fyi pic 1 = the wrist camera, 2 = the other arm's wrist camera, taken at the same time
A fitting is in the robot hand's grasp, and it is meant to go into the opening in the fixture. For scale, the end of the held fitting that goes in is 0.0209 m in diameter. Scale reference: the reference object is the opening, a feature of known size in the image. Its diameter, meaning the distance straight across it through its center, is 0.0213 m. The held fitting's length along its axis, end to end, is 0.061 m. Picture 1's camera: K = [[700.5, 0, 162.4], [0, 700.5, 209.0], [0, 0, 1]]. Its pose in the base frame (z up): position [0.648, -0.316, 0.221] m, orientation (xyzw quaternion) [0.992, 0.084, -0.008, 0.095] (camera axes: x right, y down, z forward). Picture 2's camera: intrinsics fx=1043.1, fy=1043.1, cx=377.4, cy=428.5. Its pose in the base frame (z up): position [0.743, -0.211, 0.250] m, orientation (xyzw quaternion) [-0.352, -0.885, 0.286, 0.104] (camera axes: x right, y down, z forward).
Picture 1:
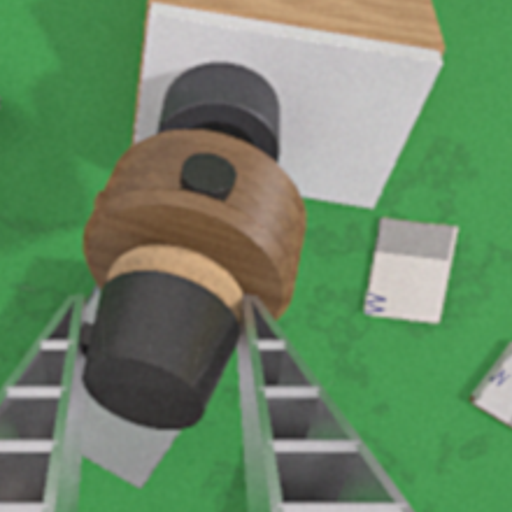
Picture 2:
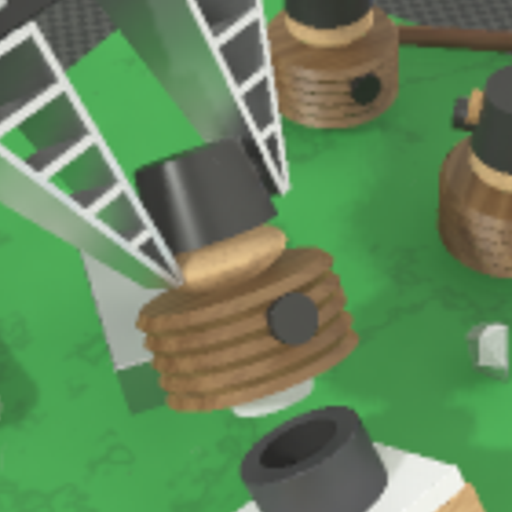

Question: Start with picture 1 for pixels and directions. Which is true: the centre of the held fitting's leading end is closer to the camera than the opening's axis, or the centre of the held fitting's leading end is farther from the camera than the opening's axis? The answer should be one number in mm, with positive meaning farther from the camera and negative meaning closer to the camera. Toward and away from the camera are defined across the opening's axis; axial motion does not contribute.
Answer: 0

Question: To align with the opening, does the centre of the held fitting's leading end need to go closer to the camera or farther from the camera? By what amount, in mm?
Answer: 0 mm

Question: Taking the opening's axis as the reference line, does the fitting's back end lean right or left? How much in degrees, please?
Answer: 9° left

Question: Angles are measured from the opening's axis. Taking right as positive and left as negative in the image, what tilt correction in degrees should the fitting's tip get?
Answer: -9°
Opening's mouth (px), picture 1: [216, 153]
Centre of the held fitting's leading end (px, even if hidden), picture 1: [213, 187]
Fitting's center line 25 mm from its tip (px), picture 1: [188, 260]
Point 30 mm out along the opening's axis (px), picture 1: [208, 235]
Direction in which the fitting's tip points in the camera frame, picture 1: [0.27, -0.68, 0.68]
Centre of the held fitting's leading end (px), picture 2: [274, 398]
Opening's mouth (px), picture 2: [298, 443]
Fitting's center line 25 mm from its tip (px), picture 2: [239, 303]
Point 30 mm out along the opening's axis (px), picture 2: [243, 341]
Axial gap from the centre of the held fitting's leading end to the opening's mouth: 13 mm
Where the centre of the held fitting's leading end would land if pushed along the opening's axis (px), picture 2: [298, 443]
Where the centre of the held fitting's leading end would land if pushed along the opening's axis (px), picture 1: [216, 153]

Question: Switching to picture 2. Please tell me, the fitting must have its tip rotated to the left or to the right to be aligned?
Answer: To the right.
